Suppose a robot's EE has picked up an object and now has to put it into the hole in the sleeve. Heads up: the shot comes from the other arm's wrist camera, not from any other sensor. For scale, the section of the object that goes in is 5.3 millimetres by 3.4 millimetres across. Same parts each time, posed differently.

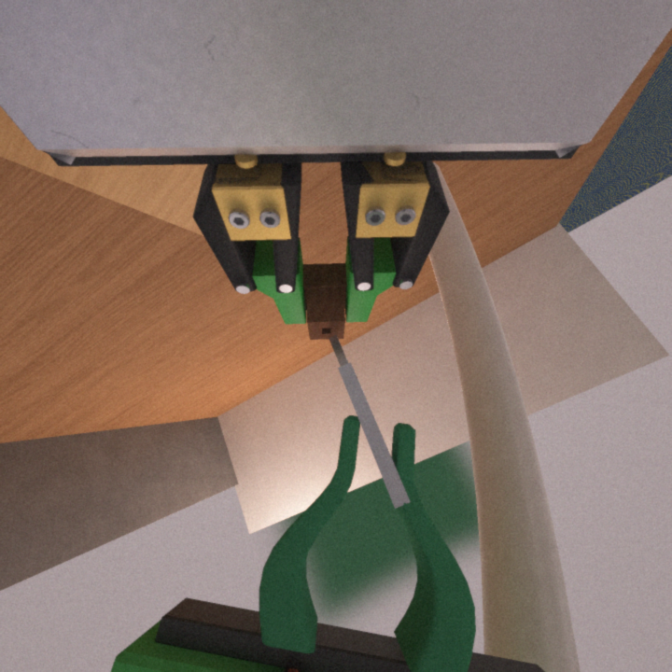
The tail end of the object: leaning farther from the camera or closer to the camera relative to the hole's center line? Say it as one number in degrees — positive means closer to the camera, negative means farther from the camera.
-1.5
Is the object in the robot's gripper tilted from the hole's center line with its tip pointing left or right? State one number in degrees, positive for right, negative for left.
-18.9

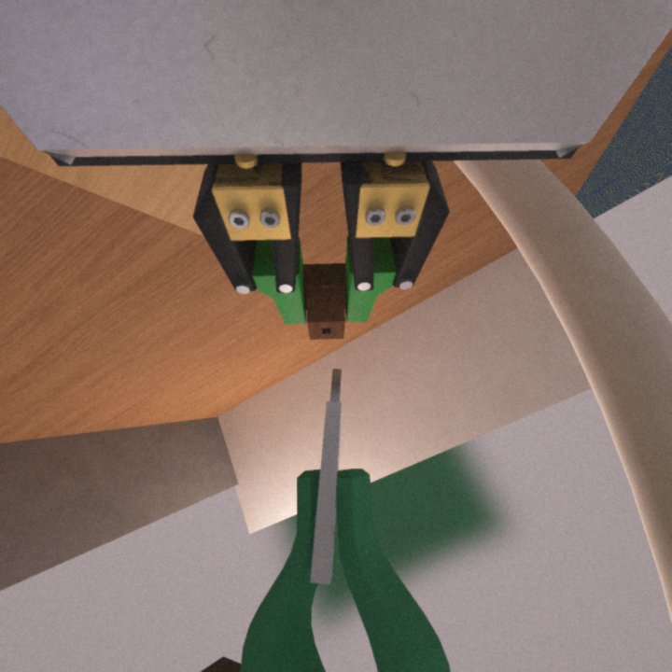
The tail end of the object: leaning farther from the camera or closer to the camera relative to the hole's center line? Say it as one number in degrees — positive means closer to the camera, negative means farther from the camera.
5.2
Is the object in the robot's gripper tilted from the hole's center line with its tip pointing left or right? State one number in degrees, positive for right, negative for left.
6.4

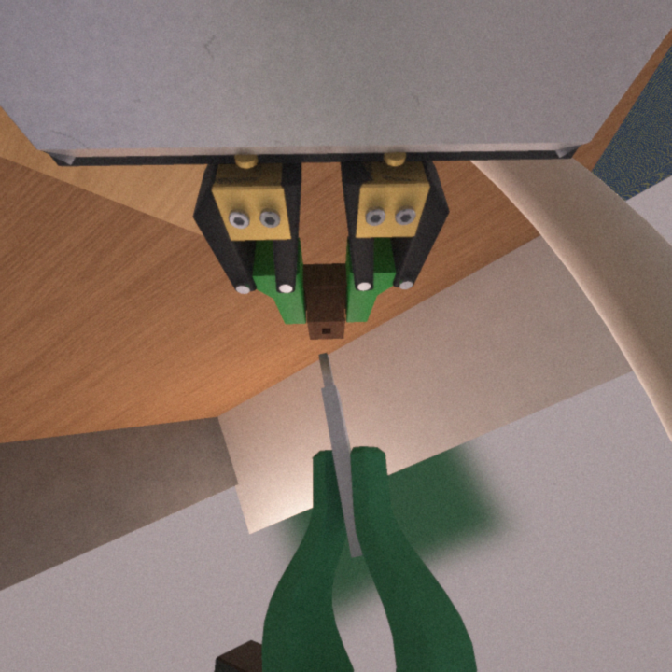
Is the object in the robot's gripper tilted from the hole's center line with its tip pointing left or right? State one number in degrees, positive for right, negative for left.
-8.8

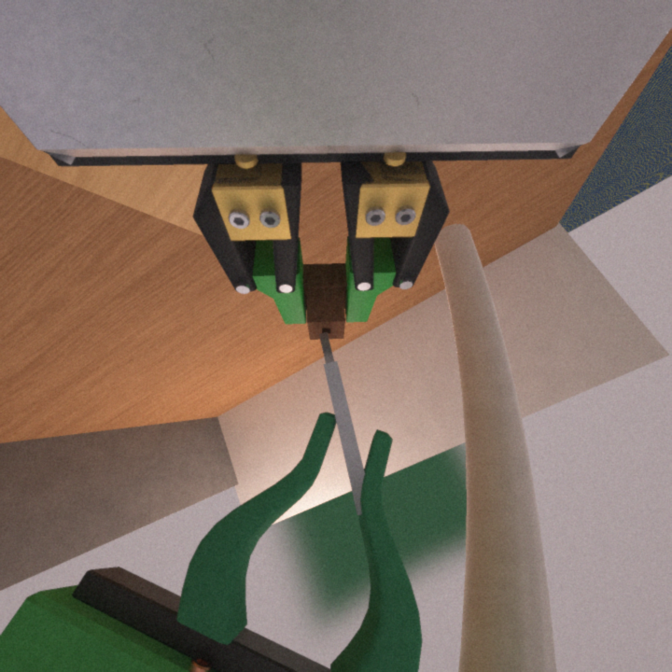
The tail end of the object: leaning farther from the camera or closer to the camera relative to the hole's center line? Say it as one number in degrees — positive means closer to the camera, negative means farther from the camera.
-0.8
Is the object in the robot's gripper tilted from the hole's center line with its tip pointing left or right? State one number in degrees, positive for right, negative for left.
-10.7

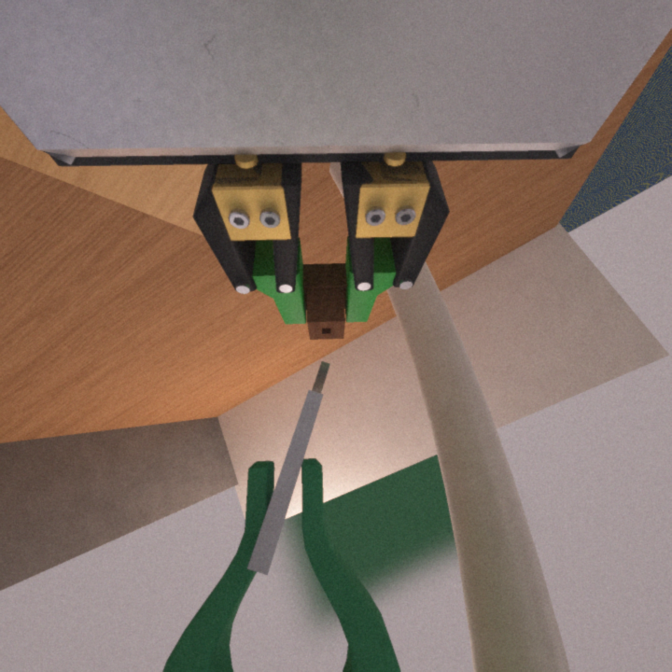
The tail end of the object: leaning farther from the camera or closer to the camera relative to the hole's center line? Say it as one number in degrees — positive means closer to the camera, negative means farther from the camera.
10.7
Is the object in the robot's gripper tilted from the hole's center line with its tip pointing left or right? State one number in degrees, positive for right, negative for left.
17.3

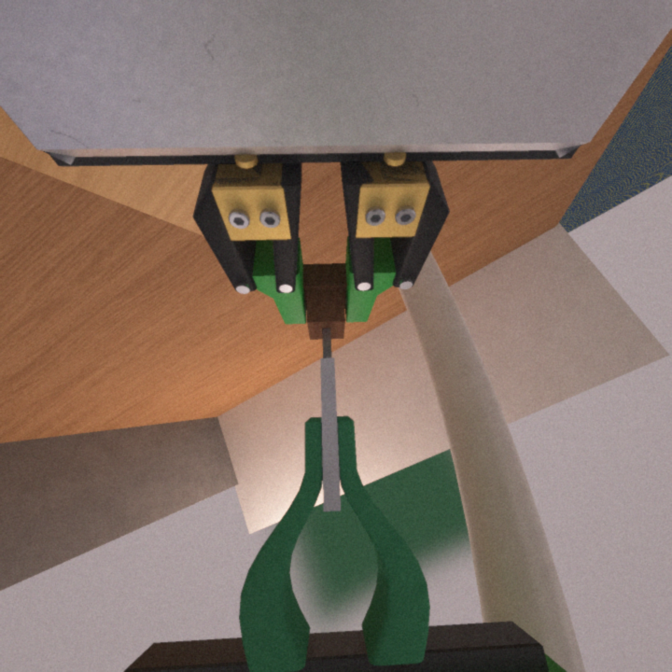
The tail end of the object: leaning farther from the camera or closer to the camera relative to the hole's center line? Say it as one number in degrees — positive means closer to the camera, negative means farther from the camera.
0.0
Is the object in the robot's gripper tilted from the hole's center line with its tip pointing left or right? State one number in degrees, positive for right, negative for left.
0.0
